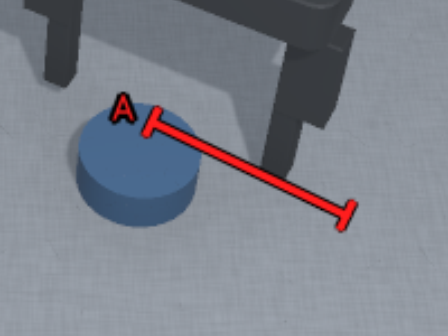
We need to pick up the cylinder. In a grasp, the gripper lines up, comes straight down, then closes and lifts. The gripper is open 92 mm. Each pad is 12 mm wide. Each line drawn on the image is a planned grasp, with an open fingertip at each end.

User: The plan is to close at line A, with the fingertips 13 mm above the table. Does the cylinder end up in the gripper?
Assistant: No.
